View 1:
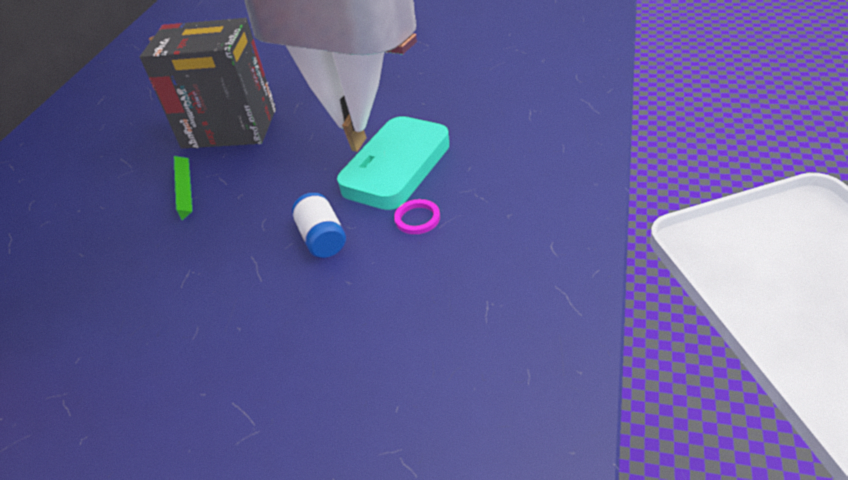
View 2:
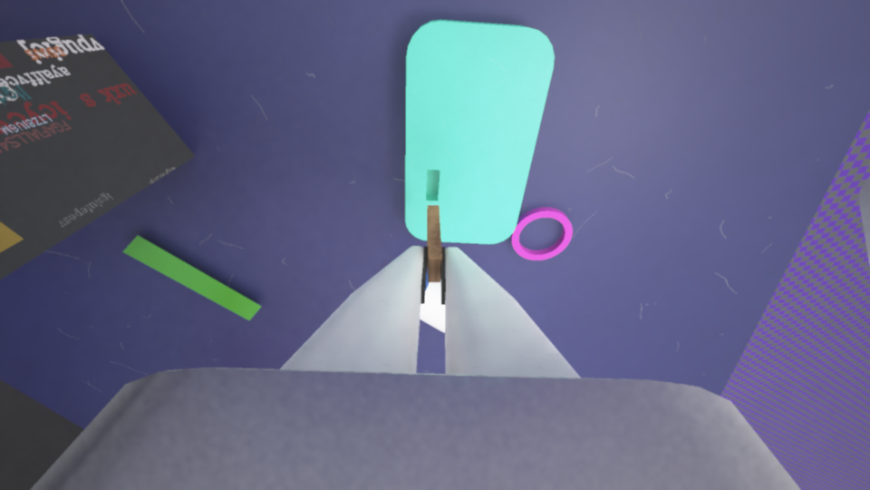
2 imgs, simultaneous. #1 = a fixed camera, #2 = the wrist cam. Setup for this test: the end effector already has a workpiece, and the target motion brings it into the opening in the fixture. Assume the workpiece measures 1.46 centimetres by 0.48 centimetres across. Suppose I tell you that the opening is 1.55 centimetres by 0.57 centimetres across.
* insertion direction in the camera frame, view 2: [0.00, -0.58, 0.81]
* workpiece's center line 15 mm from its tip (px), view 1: [354, 130]
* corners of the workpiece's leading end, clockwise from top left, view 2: [428, 205], [437, 205], [436, 229], [427, 229]
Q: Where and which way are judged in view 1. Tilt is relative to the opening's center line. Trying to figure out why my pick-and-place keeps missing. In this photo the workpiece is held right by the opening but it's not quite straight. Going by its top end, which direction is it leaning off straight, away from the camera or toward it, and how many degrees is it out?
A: Toward the camera, 11°
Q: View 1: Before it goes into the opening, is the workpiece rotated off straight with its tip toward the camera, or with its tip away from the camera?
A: It's rotated with its tip away from the camera.
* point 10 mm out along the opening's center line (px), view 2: [432, 196]
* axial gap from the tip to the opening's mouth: 20 mm
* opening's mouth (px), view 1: [367, 161]
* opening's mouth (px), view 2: [432, 185]
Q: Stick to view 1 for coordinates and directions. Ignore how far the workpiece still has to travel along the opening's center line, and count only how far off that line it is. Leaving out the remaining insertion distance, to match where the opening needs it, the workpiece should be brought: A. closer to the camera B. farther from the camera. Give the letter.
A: B
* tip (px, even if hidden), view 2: [432, 217]
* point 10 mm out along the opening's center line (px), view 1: [364, 151]
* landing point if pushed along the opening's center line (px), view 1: [364, 165]
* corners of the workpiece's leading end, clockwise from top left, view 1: [361, 137], [365, 138], [357, 151], [352, 150]
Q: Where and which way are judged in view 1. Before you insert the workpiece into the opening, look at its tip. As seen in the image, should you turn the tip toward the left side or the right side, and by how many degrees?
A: The left side, 5 degrees
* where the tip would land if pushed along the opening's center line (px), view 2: [433, 195]
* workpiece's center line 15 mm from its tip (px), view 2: [433, 244]
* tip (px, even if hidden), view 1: [359, 144]
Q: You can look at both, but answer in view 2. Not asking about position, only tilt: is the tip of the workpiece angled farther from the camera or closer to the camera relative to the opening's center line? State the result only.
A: closer
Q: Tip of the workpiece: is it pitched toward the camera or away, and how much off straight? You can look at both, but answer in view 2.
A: Toward, 12°
